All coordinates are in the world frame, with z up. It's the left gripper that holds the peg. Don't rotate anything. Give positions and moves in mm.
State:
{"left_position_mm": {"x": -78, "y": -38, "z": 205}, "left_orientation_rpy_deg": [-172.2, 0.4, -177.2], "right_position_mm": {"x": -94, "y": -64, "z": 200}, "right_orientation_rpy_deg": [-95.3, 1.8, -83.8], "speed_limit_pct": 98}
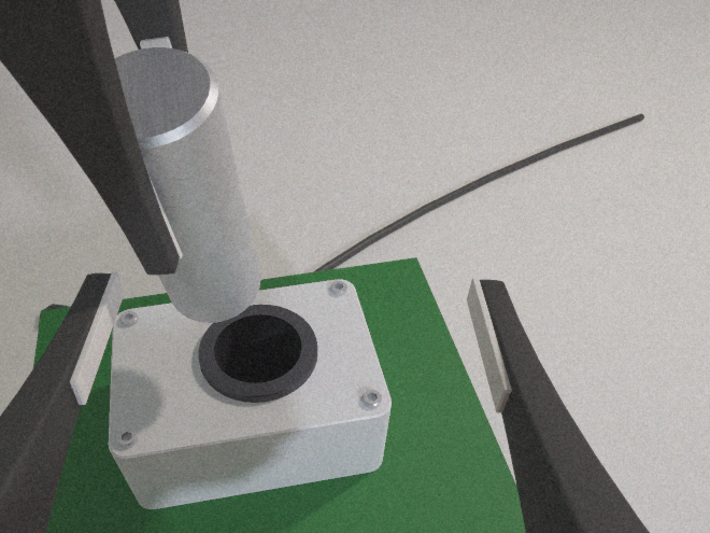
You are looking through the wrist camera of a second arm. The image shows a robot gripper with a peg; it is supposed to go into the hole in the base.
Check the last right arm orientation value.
[-95.3, 1.8, -83.8]

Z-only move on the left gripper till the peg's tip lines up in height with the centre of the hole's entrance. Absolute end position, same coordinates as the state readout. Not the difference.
{"x": -78, "y": -38, "z": 179}
